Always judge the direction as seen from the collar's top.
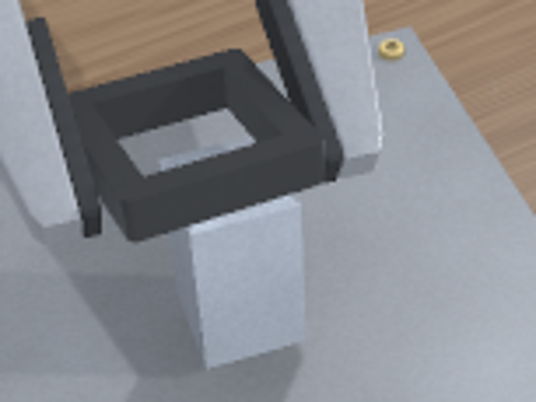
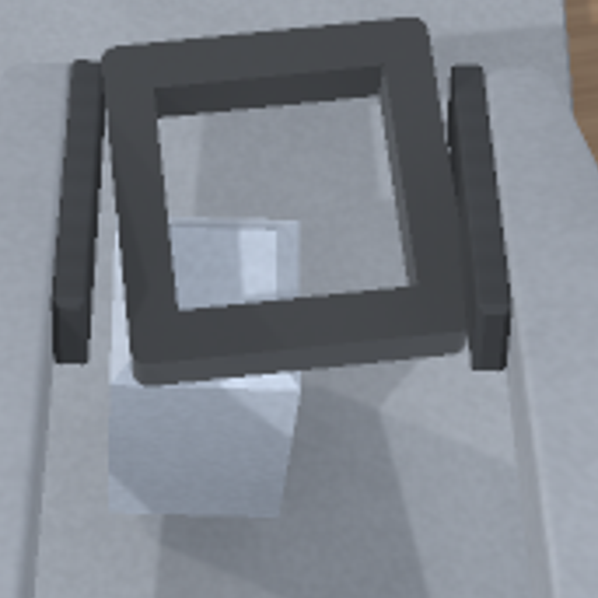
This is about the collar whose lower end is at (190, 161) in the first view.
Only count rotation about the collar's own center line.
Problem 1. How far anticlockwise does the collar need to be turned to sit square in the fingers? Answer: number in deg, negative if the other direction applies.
-7
